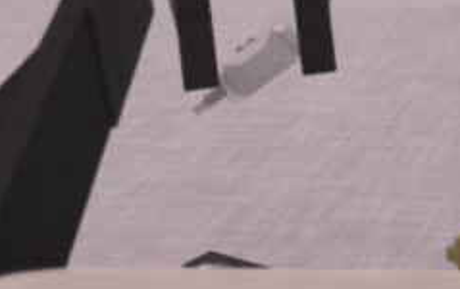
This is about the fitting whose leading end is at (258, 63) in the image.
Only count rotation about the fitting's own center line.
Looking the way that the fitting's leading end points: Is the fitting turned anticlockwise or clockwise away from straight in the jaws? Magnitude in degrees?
30 degrees clockwise
